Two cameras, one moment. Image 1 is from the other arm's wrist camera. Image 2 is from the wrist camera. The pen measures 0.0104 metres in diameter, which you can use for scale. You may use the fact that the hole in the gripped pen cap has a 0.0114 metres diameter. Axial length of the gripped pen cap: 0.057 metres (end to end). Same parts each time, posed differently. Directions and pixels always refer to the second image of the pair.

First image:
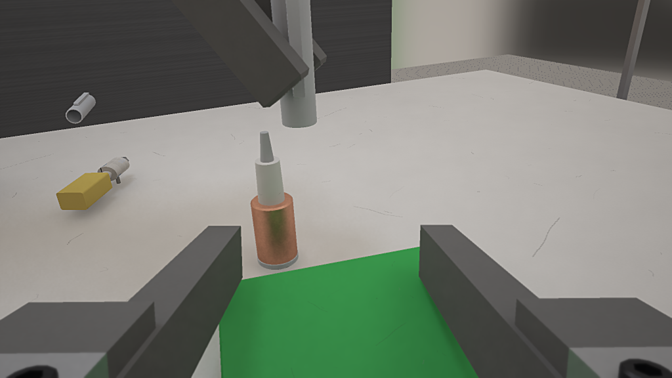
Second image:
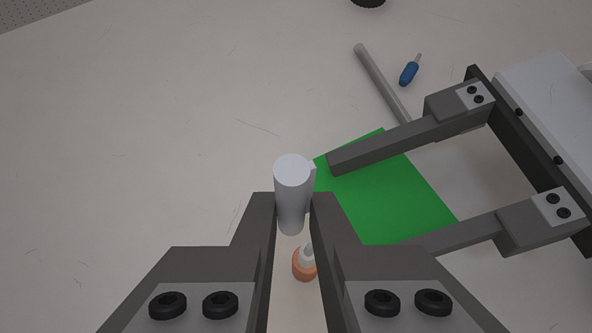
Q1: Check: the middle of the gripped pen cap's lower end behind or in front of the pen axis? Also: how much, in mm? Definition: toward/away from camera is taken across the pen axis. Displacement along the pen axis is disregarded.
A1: behind, 9.9 mm
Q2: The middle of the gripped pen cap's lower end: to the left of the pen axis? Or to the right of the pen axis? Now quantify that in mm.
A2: left, 10.2 mm
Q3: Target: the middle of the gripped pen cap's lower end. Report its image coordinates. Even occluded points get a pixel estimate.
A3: (290, 223)

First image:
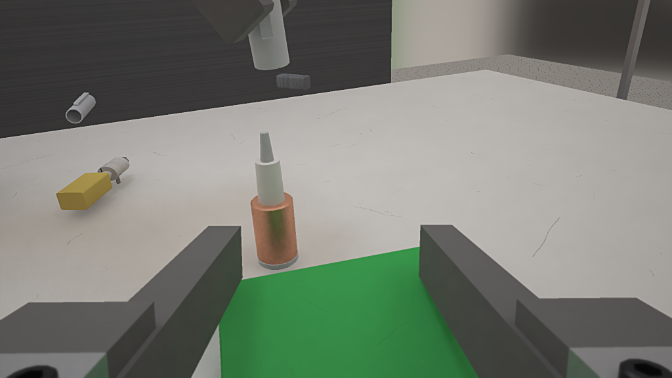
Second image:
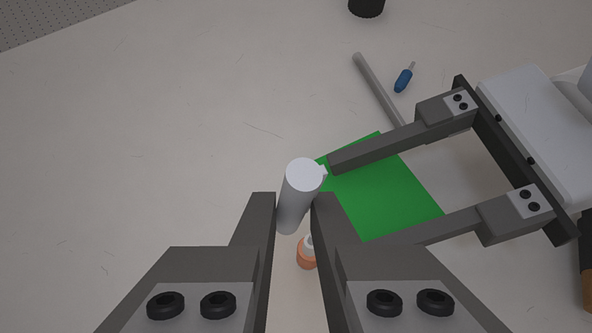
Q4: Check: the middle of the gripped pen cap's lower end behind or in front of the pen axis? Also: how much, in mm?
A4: in front, 1.5 mm
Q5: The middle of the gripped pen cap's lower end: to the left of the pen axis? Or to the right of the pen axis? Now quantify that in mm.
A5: left, 14.7 mm
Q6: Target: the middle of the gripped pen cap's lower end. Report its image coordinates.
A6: (286, 222)

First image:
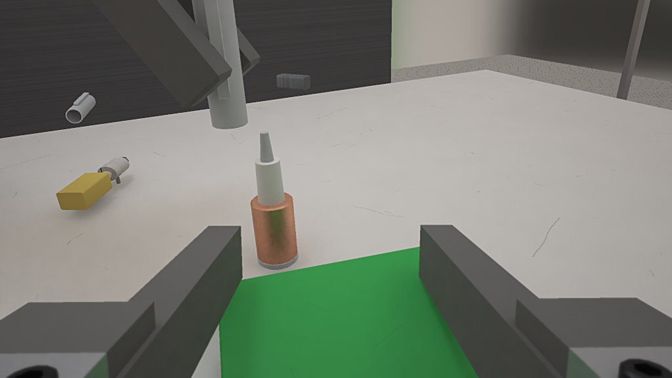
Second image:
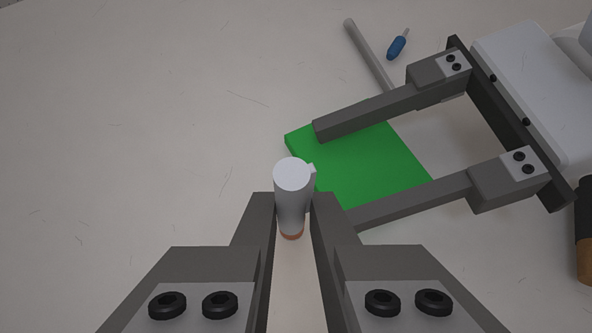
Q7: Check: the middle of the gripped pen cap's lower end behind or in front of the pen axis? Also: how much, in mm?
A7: in front, 13.4 mm
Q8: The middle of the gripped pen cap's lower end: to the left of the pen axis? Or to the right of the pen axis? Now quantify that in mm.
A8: left, 0.5 mm
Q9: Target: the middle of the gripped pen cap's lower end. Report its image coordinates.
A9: (290, 222)

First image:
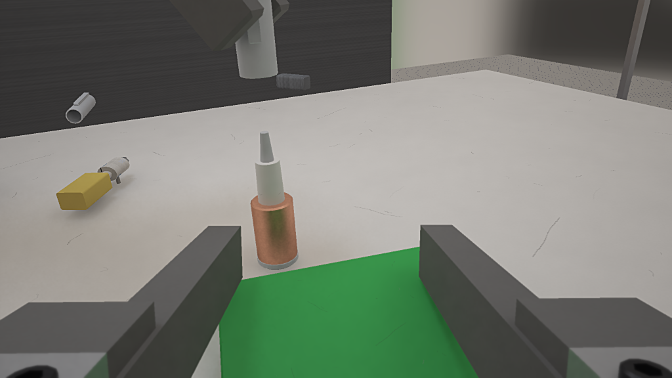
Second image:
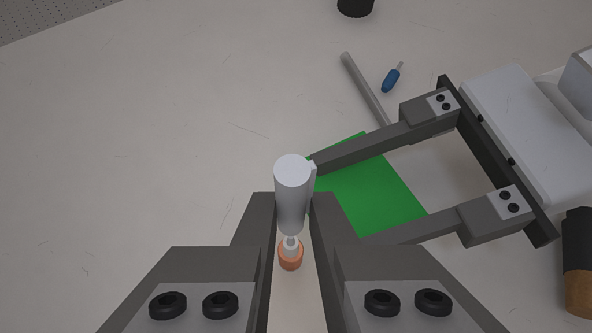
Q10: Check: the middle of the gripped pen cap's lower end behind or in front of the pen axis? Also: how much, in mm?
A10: behind, 0.4 mm
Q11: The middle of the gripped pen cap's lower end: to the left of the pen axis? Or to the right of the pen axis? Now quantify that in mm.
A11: left, 0.2 mm
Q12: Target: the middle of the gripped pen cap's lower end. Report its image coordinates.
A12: (290, 223)
